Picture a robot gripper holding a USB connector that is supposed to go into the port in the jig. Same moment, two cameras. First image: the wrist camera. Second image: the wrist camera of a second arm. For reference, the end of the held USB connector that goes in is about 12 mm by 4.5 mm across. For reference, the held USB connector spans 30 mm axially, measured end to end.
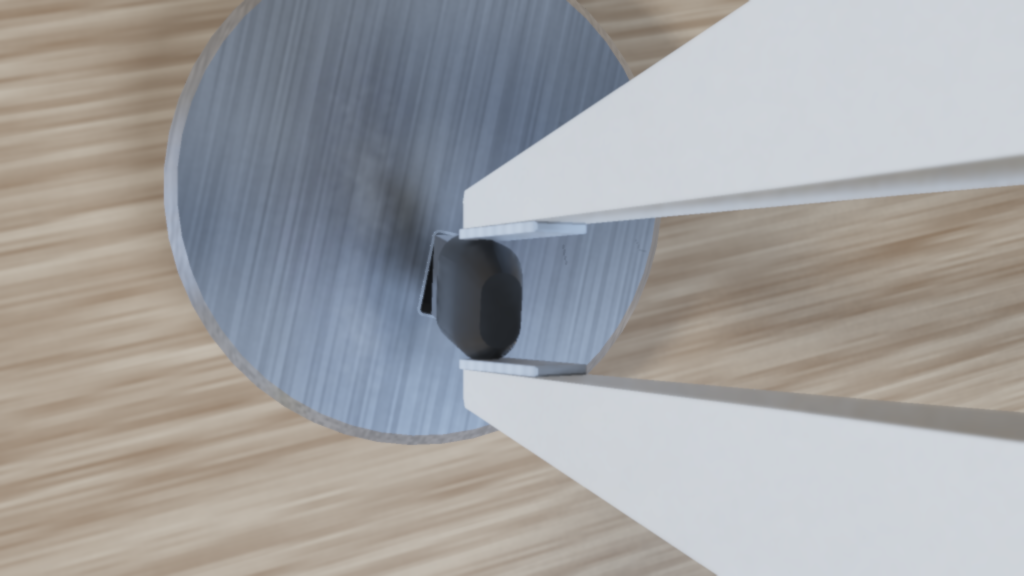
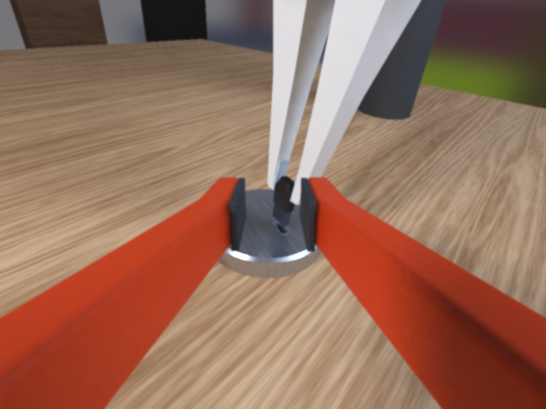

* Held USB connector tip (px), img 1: (447, 275)
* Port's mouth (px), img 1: (443, 275)
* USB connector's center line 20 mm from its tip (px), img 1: (480, 297)
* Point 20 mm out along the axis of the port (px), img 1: (477, 280)
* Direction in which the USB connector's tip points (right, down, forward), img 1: [-0.27, -0.15, 0.95]
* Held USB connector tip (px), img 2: (280, 220)
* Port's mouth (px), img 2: (281, 227)
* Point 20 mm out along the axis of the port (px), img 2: (283, 201)
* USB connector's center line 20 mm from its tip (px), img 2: (285, 194)
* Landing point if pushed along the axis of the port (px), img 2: (279, 227)
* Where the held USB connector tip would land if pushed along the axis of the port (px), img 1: (438, 274)
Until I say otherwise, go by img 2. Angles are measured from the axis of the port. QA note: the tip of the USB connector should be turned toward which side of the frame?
Right
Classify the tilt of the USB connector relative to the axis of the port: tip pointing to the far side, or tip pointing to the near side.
Far side
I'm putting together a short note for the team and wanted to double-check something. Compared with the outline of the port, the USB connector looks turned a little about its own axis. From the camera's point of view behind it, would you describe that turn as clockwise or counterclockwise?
Counterclockwise
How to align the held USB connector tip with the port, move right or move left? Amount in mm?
0.7 mm right
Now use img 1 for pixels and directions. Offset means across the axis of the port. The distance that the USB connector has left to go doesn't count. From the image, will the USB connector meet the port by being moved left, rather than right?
No
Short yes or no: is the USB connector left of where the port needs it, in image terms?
Yes
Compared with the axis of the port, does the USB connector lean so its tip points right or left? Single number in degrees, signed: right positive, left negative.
+1
